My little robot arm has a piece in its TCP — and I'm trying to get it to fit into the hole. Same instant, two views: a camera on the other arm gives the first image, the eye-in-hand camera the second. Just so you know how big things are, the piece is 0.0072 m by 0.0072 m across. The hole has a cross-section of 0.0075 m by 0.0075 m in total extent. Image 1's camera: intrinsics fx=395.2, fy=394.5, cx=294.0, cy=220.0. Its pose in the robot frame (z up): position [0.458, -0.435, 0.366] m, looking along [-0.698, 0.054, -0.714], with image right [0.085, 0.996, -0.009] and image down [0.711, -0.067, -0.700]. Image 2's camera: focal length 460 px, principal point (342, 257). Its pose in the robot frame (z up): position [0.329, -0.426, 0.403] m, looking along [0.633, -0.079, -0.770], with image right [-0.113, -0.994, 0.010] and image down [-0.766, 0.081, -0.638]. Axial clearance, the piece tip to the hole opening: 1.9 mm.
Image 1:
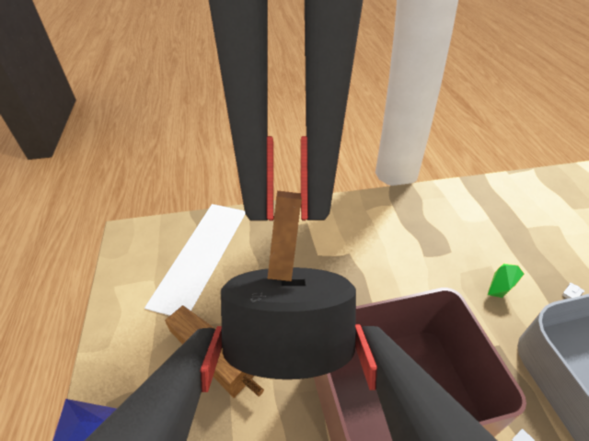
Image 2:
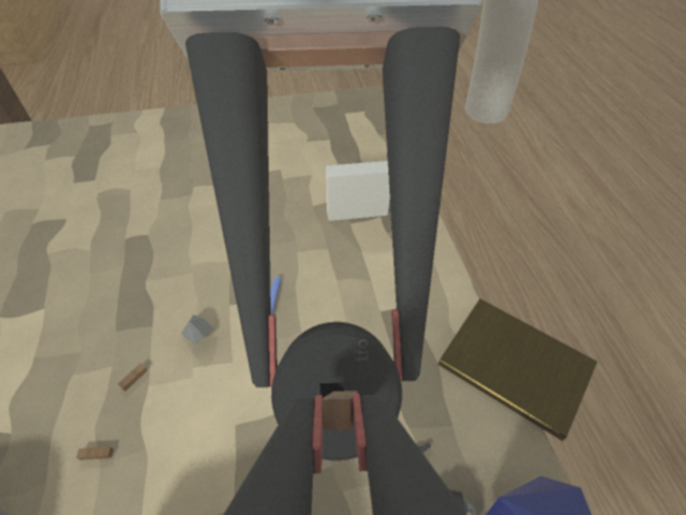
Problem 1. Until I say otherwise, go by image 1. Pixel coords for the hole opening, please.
(293, 282)
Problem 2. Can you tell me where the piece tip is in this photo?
(279, 274)
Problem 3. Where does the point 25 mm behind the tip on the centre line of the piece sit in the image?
(288, 197)
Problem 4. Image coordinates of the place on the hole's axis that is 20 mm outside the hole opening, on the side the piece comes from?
(292, 217)
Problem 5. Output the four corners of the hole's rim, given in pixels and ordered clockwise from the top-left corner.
(281, 279), (304, 279), (306, 285), (280, 286)
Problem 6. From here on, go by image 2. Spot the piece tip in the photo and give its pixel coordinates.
(346, 403)
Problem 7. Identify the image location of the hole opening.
(332, 395)
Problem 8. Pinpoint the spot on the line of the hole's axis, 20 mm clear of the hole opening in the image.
(332, 415)
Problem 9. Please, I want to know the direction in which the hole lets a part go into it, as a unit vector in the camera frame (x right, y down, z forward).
[-0.02, 0.02, 1.00]
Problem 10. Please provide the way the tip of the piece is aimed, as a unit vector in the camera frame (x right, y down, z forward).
[0.10, 0.21, 0.97]
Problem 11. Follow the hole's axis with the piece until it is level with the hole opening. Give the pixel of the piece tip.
(345, 401)
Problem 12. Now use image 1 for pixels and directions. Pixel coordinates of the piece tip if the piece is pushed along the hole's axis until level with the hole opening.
(279, 280)
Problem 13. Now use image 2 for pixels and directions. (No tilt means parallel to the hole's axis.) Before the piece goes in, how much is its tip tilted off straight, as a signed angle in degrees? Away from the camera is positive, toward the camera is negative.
+11°
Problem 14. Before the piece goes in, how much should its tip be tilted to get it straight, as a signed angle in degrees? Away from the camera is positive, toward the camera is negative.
-11°
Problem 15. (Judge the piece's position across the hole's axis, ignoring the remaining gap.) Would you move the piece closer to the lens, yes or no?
Yes
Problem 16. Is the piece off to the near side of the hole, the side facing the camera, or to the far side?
far
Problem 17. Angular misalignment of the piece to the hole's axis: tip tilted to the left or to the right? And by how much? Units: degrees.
right, 7 deg
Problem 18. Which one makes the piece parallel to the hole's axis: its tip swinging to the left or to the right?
left
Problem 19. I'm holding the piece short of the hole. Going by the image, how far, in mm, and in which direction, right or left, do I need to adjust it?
4 mm, left
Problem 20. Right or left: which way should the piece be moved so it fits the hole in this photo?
left
